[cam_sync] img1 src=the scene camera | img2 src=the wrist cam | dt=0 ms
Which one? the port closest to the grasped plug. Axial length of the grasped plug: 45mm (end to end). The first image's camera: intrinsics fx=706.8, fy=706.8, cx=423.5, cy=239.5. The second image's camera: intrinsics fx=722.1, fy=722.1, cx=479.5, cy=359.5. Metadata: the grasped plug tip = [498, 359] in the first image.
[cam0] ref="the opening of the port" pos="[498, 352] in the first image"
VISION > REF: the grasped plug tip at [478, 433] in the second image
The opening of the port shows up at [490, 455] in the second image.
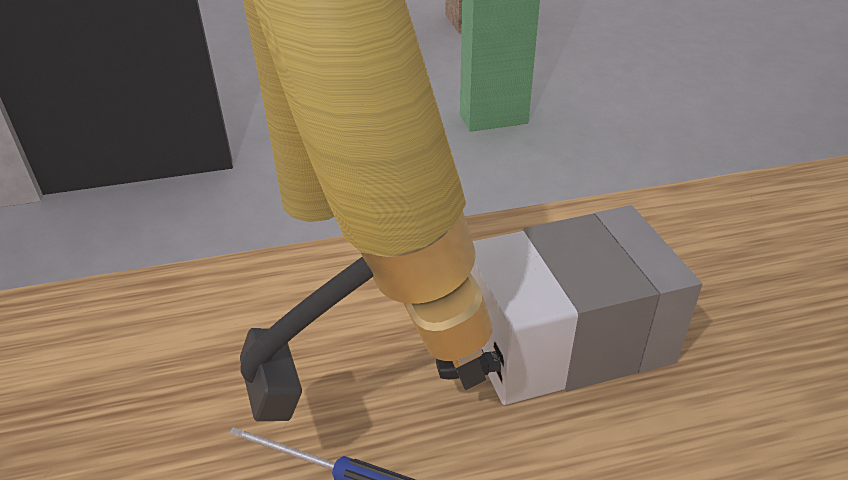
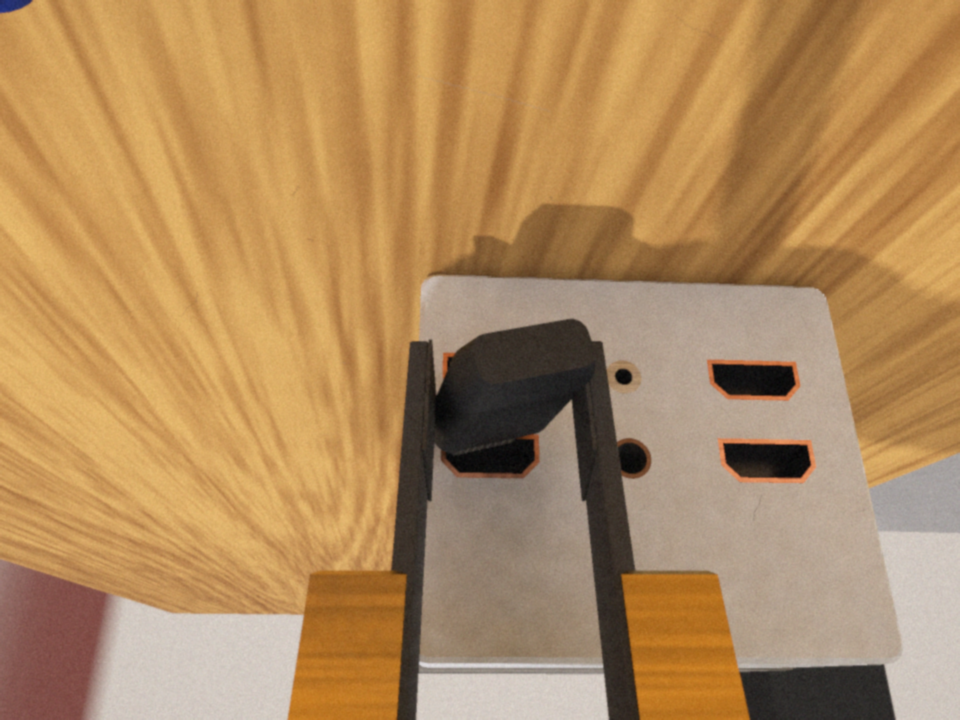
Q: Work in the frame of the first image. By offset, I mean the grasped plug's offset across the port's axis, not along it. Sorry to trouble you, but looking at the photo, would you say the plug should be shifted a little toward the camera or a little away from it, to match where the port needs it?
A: toward

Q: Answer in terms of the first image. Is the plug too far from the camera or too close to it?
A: Too far from the camera, by 2 mm.

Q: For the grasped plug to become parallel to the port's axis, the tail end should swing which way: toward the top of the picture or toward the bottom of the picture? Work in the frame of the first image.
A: Down

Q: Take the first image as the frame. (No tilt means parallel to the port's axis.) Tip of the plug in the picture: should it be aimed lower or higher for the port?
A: higher

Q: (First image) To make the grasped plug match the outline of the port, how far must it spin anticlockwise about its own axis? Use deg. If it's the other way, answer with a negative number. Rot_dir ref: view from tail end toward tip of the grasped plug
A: -16

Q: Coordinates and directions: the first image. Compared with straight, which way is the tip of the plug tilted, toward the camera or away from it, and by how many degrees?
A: Toward the camera, 4°

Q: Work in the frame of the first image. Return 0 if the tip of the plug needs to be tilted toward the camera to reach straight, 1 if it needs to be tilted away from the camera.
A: 1

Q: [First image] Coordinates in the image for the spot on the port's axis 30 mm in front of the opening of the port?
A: [460, 362]

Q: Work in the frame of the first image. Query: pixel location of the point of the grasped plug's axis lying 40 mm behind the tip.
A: [444, 366]

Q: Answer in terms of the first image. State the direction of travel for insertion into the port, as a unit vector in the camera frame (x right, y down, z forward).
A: [0.96, -0.20, 0.22]

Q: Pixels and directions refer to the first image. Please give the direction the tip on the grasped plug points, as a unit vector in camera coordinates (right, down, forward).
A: [0.99, -0.10, 0.12]

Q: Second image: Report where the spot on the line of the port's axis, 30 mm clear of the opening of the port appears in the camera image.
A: [503, 407]

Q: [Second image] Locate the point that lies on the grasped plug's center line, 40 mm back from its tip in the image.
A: [527, 361]

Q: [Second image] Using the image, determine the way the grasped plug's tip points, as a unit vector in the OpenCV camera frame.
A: [-0.20, 0.39, 0.90]

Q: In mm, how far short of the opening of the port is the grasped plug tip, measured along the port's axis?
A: 1 mm

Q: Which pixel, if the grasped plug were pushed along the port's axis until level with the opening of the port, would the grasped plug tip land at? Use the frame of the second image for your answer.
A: [478, 435]

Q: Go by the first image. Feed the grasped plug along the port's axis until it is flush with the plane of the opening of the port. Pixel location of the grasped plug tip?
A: [499, 359]

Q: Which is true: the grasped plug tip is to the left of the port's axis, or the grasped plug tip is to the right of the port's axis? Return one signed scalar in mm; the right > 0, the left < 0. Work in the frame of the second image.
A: -4

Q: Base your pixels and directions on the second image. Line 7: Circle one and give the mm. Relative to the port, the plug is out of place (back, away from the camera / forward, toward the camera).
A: Back, away from the camera, 4 mm
